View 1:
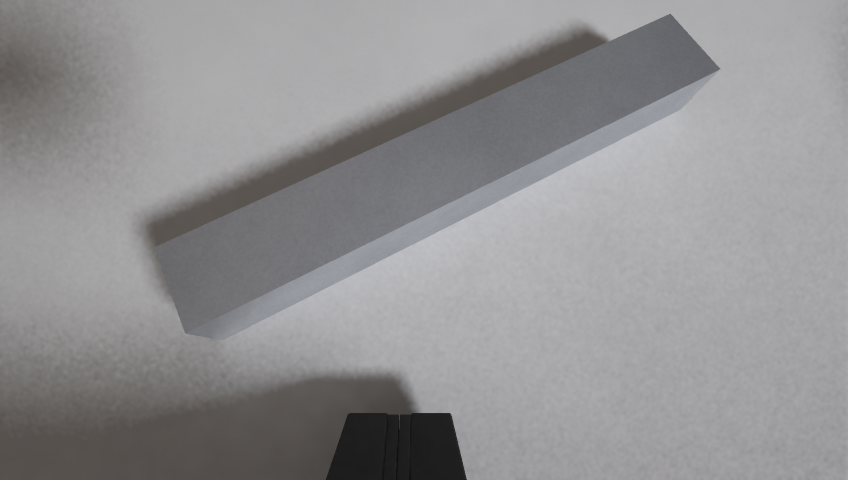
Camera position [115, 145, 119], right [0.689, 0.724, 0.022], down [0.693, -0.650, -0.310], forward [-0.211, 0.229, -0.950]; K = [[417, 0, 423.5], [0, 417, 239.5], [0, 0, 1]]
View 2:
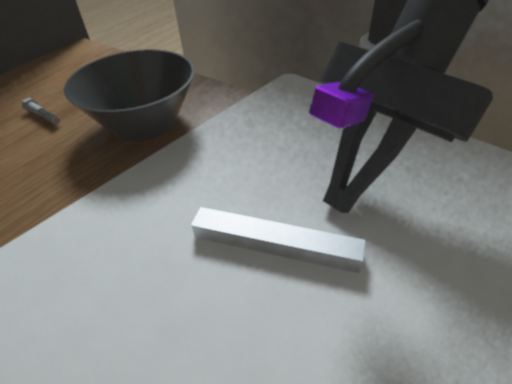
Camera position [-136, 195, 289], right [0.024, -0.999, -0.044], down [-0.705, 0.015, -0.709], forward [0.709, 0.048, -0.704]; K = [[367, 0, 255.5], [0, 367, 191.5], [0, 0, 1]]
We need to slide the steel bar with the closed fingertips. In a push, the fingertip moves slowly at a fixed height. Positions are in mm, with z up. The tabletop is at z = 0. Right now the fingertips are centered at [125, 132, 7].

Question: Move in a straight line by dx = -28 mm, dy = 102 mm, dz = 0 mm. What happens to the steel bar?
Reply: It slides, and turns counterclockwise by about 10° (seen from above).

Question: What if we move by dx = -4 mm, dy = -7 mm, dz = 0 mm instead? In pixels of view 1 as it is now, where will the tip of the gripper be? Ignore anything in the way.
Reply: [366, 453]
